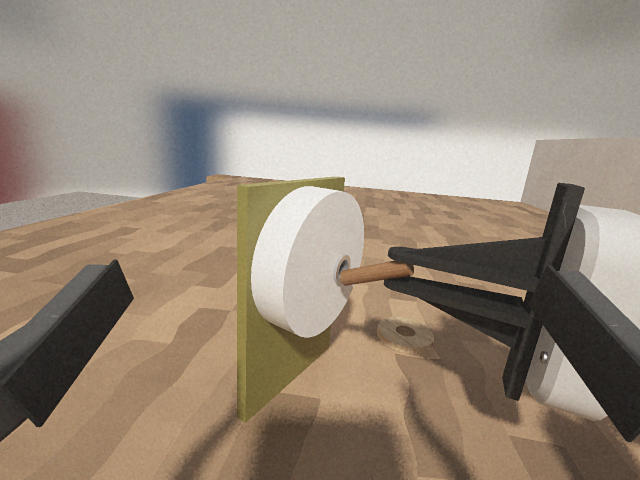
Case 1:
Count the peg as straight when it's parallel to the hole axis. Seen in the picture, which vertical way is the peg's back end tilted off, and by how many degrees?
Up, 23°
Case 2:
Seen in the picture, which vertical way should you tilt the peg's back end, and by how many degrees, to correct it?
Down, 23°
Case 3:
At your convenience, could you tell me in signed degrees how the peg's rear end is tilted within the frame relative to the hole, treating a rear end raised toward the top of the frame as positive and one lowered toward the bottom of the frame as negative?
+23°
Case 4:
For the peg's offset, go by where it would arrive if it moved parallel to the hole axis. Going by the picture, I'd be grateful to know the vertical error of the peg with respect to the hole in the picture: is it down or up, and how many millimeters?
Down, 4.5 mm
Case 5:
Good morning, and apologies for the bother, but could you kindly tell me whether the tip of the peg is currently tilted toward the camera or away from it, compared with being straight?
Away
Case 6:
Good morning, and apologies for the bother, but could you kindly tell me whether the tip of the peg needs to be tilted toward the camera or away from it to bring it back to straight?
Toward
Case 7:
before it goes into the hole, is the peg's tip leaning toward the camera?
no
